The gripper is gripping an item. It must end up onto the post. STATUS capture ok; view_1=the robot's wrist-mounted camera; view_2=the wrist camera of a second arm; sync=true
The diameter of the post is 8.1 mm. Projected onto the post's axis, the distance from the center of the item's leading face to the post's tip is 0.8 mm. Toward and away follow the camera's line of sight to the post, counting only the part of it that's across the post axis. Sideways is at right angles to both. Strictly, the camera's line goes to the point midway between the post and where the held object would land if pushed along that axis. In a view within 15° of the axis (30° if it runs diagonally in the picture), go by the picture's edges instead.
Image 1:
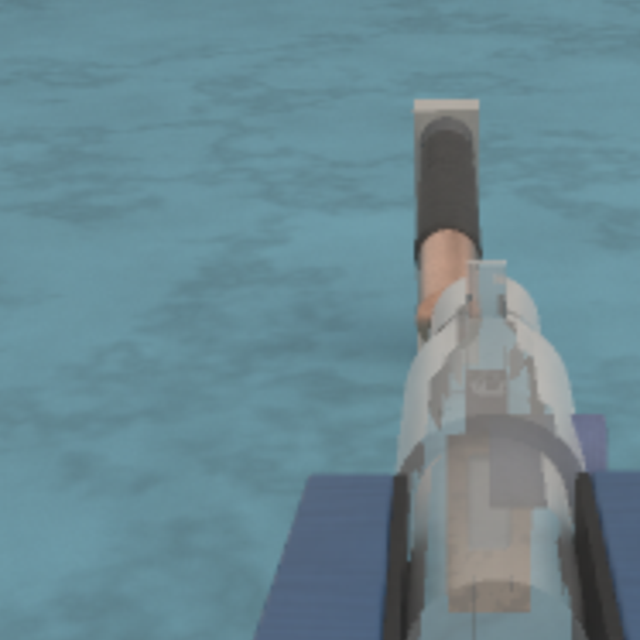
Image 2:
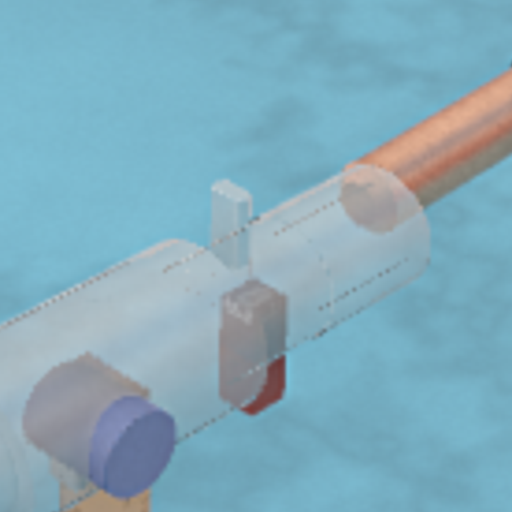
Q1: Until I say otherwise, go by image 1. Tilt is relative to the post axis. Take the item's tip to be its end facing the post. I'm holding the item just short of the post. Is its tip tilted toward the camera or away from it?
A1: Away from the camera.
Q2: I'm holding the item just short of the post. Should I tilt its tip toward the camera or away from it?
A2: Toward the camera.
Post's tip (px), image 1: [448, 324]
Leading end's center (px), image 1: [484, 325]
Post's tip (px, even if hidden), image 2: [358, 204]
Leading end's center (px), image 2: [384, 223]
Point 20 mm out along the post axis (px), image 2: [220, 288]
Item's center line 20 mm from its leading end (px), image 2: [244, 300]
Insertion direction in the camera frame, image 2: [0.58, -0.42, 0.70]
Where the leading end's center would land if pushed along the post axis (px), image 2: [390, 220]
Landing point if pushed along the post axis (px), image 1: [484, 323]
